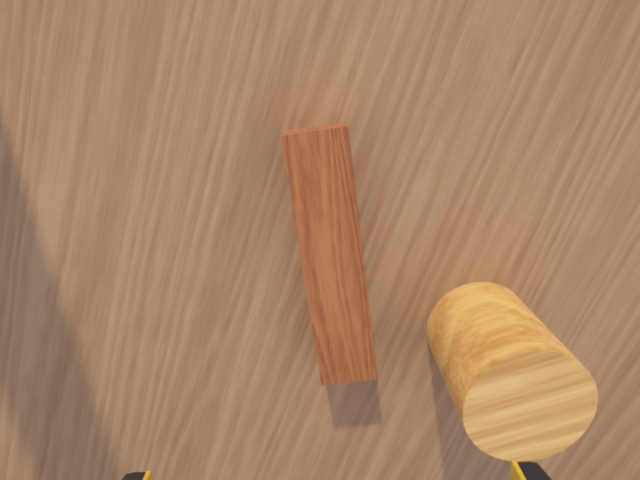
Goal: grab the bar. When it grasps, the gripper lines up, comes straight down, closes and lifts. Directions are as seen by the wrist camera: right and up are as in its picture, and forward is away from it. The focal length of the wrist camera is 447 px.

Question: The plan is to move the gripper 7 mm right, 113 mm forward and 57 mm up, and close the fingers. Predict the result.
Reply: It's held firmly, and lifts cleanly.
